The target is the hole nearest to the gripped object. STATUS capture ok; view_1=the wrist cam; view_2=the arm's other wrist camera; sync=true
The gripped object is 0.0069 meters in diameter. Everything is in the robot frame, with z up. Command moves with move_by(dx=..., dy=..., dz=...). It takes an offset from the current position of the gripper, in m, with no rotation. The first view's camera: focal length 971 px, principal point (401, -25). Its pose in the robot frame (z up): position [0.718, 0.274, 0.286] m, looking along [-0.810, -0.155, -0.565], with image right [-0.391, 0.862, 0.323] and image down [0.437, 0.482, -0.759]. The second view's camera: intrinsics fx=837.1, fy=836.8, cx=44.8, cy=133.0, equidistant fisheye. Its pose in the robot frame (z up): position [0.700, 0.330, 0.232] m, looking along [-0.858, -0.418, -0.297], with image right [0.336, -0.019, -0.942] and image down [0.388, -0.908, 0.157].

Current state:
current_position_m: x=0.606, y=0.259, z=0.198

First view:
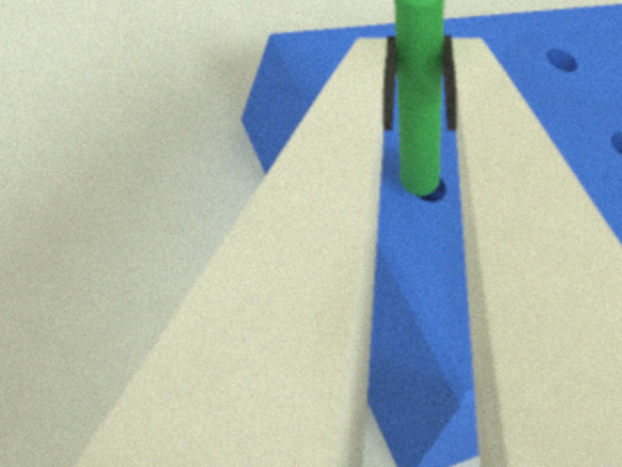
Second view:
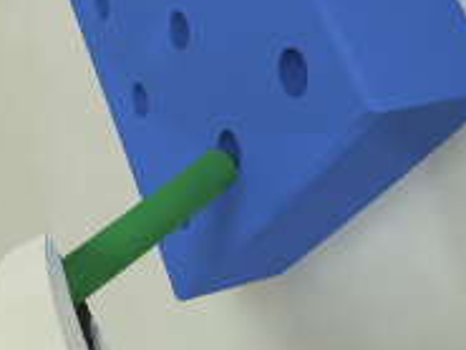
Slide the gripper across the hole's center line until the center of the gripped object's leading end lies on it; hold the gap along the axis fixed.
move_by(dx=-0.002, dy=0.001, dz=0.000)
